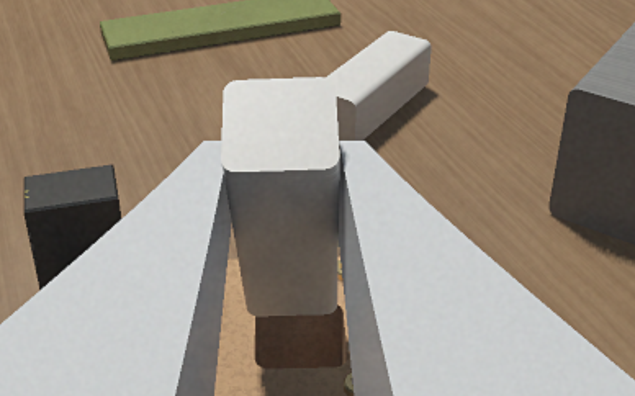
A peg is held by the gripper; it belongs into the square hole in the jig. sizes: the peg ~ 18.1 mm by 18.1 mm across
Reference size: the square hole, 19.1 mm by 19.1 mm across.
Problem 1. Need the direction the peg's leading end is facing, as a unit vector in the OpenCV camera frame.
[0.04, 0.58, 0.82]
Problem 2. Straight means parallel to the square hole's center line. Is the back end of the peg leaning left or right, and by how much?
Left, 1.5°
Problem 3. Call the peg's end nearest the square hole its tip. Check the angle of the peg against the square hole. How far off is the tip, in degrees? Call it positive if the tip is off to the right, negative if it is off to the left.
+1.5°
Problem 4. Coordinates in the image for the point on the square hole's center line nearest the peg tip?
(299, 274)
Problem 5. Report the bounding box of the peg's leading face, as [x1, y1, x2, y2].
[245, 233, 338, 316]
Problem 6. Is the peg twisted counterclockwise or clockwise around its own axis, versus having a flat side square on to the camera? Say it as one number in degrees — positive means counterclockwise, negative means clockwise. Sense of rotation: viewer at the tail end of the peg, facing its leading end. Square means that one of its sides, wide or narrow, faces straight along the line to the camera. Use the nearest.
-2.9
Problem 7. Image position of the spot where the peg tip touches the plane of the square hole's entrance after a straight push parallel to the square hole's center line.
(292, 334)
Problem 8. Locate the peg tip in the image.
(291, 274)
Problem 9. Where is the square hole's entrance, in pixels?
(300, 334)
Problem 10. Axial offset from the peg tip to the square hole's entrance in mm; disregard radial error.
16.6 mm
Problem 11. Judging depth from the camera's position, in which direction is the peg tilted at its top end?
Toward the camera's position
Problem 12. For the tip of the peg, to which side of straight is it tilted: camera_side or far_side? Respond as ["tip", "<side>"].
["tip", "far_side"]
